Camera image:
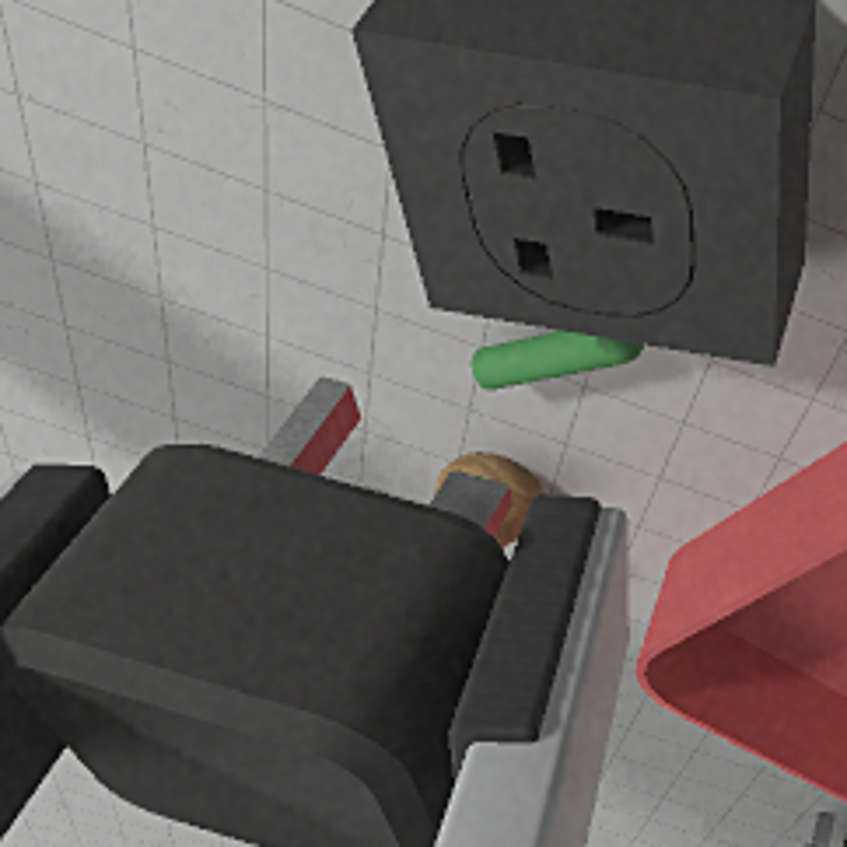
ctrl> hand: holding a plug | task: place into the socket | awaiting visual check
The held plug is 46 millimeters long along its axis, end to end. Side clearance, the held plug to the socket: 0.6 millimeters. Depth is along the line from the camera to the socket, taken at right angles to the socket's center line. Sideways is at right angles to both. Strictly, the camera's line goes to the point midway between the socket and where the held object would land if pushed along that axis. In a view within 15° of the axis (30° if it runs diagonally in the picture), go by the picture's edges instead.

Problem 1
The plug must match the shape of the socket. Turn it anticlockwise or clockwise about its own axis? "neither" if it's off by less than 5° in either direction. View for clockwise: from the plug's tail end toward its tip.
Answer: neither
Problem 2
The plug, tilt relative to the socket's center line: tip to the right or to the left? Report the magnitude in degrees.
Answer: 5° right
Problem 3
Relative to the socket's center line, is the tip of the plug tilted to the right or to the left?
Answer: right
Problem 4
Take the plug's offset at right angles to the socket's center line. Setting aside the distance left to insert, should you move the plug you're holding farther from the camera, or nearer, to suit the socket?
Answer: Farther
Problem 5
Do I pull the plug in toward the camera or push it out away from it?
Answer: Push it out away from the camera, 8 mm.
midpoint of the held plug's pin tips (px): (430, 469)
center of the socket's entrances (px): (580, 219)
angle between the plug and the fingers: 23°
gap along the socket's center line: 61 mm
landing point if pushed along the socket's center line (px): (575, 178)
